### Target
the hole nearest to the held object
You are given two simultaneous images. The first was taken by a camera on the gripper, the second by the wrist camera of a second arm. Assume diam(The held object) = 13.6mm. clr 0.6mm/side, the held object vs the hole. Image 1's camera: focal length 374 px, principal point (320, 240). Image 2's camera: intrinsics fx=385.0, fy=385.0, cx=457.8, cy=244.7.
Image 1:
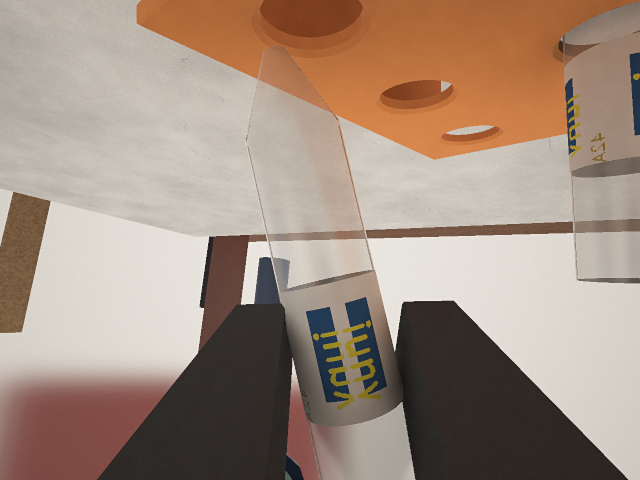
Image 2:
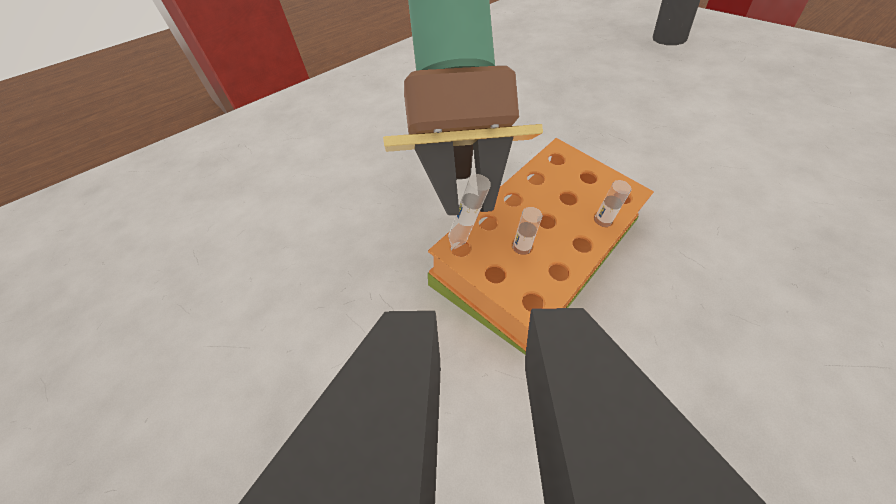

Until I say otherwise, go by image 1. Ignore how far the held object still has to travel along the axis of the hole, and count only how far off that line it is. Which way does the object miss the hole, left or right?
left
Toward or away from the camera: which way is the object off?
Away from the camera
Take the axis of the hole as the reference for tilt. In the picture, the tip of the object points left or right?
left
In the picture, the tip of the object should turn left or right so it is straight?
right
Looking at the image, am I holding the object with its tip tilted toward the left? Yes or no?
Yes
